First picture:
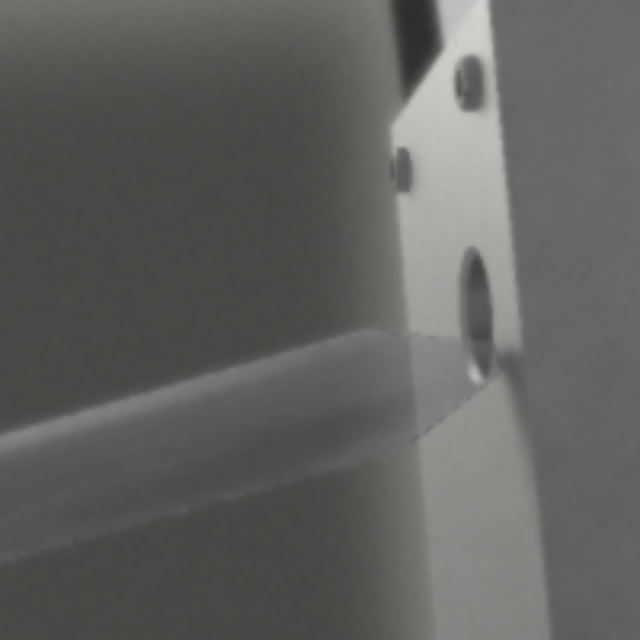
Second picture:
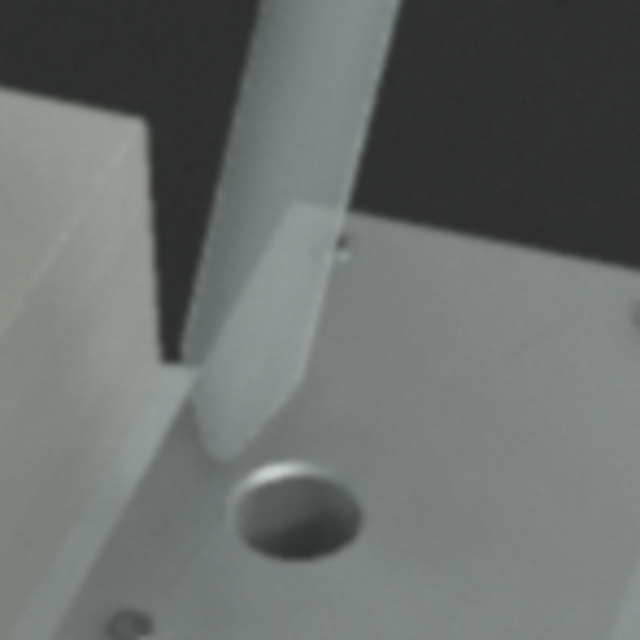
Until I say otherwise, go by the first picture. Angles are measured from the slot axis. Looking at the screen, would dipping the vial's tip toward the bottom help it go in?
Yes
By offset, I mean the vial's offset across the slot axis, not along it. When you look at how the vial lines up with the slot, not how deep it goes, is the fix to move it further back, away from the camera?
Yes
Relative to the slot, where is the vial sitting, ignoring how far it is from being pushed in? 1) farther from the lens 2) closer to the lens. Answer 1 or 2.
2
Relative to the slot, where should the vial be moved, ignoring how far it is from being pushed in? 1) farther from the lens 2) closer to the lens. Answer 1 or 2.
1
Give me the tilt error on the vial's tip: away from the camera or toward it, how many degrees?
Toward the camera, 8°
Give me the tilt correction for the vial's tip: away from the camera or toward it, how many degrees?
Away from the camera, 8°
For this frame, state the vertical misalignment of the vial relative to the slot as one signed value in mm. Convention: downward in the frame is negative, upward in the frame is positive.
-3 mm
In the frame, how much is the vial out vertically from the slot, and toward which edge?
3 mm, toward the bottom edge
